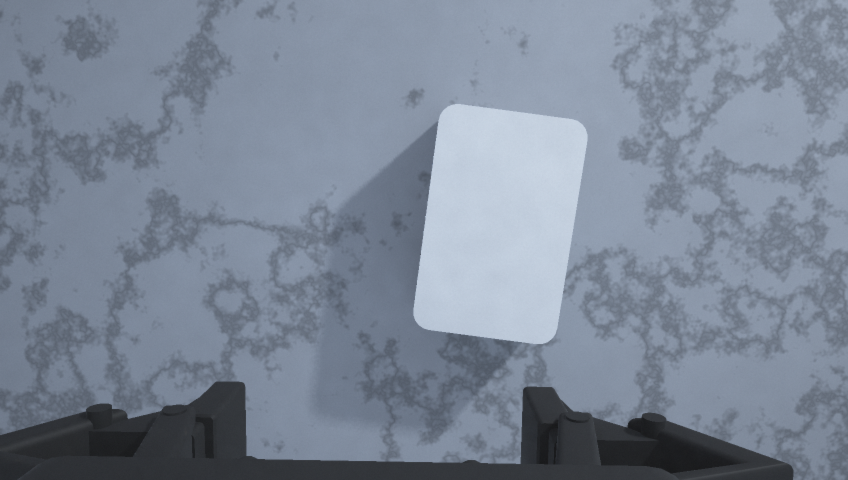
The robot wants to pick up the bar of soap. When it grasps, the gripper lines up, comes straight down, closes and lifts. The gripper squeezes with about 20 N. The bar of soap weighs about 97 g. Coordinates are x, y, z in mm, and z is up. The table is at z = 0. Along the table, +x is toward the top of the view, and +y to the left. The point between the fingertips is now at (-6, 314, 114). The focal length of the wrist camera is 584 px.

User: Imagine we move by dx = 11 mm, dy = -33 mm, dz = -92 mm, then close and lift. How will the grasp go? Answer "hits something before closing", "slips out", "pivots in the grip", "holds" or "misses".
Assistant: holds

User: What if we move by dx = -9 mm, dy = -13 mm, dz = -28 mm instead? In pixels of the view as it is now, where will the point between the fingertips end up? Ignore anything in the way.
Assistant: (436, 418)

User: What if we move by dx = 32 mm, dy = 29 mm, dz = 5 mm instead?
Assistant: (248, 302)
